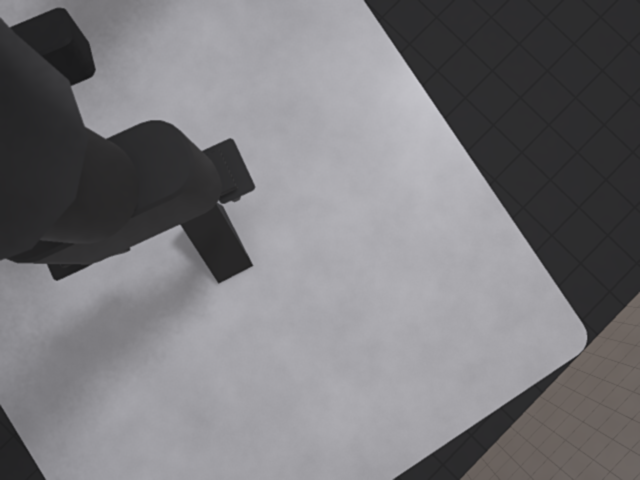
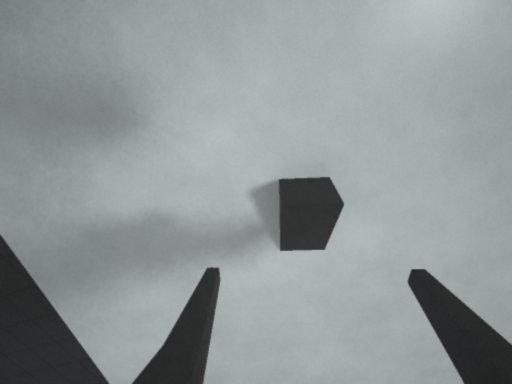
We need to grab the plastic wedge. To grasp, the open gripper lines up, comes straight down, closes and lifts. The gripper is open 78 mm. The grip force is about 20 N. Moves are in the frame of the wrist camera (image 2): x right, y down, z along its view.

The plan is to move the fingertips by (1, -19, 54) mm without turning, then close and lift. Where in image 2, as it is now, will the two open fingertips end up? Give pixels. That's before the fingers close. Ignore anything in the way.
(233, 216) and (359, 216)

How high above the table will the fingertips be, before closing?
17 mm

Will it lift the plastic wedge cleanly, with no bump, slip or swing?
Yes.
